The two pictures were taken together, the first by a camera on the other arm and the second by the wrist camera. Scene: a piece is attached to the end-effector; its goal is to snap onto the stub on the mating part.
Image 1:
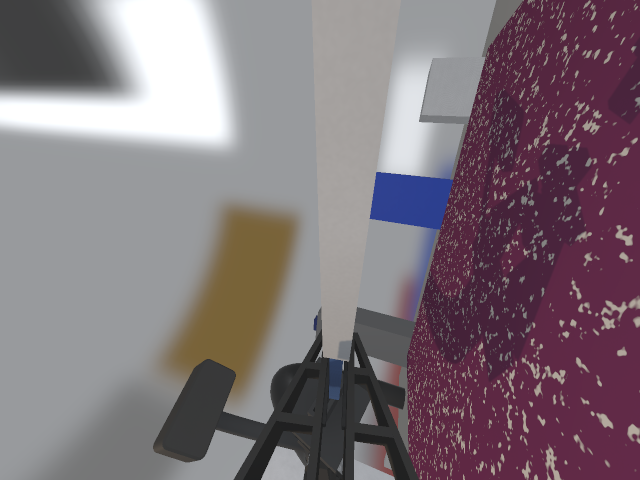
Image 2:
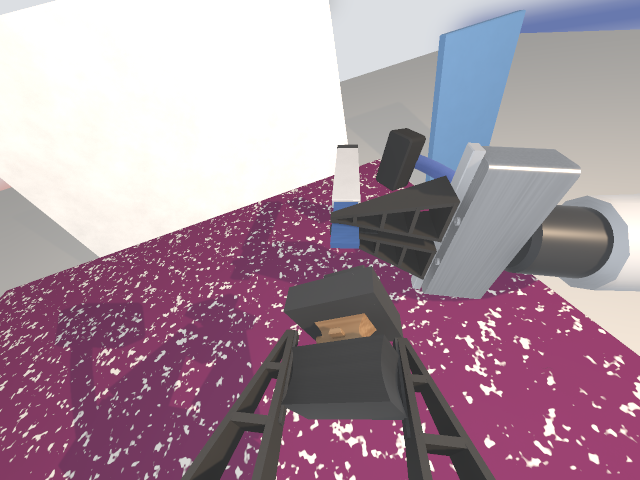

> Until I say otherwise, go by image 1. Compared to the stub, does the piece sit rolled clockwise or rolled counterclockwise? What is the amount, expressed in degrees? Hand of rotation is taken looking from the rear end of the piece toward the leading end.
Counterclockwise, 25.3°

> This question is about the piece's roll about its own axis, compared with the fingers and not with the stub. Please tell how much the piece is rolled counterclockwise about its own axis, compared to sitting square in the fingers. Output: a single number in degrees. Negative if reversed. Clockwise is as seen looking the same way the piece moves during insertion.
25.3

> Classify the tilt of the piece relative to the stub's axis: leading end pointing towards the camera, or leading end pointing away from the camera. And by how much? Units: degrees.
Towards, 0.3°

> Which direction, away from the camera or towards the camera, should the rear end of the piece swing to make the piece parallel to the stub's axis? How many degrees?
Towards, 0.3°

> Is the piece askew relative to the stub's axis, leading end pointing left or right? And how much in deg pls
Right, 0.3°

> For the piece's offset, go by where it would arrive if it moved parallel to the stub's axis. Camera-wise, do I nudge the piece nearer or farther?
farther

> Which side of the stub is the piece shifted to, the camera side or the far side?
The camera side, 1.0 mm.
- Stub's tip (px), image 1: [336, 377]
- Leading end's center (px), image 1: [326, 396]
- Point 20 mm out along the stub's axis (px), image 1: [335, 391]
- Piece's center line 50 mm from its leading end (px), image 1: [326, 420]
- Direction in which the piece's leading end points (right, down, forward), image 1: [-0.02, -0.74, -0.67]
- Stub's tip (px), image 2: [344, 245]
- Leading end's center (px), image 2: [346, 274]
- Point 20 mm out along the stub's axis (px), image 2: [343, 271]
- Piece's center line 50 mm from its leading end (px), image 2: [343, 382]
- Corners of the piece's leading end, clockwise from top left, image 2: [323, 274], [363, 264], [370, 274], [331, 284]
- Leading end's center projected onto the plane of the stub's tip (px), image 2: [347, 240]
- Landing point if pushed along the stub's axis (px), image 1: [326, 378]
